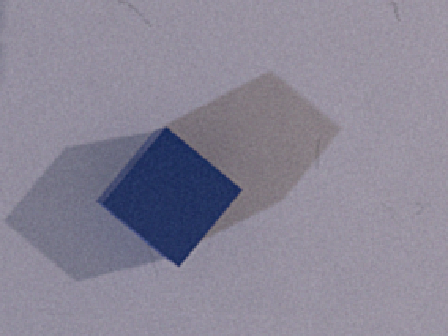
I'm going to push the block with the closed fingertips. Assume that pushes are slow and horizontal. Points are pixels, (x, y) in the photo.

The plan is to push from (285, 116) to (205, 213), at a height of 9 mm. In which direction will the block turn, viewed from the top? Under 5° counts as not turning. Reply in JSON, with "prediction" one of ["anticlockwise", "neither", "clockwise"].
{"prediction": "clockwise"}

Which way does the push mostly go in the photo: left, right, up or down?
down
